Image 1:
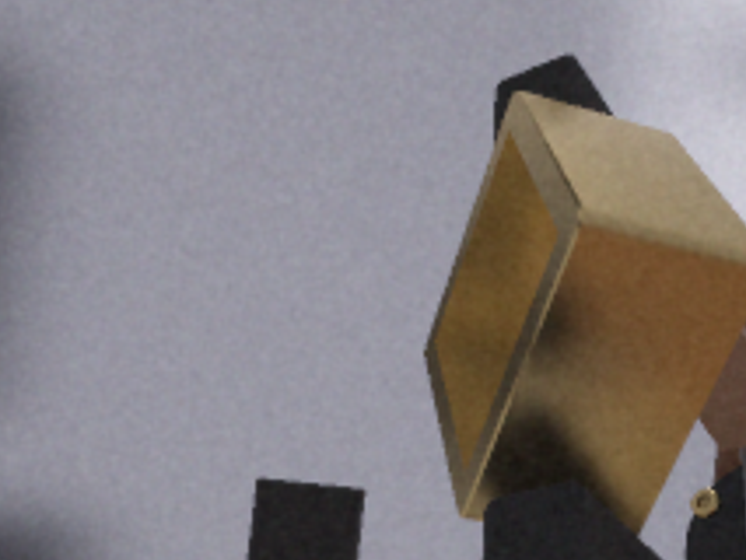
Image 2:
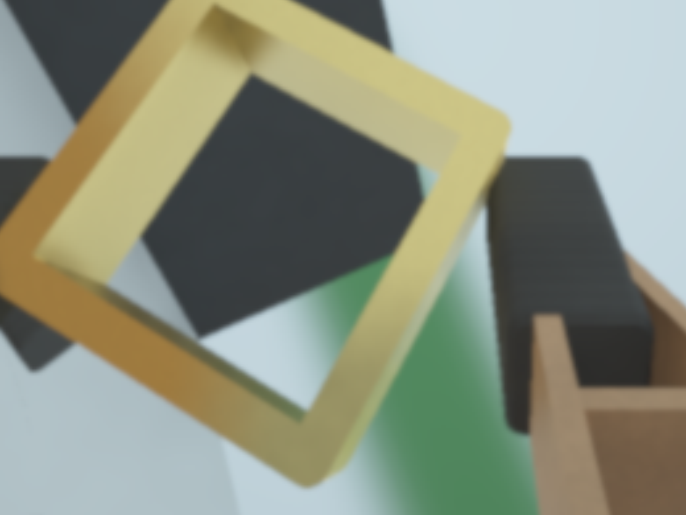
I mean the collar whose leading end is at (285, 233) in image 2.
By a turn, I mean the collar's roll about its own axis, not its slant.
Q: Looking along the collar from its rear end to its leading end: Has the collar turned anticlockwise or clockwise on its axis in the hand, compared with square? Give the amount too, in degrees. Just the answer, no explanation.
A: 29 deg clockwise
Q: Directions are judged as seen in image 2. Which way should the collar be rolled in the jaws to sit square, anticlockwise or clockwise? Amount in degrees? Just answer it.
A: 29 deg anticlockwise
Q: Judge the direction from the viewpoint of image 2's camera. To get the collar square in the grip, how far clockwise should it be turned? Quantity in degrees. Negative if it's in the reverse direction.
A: -29
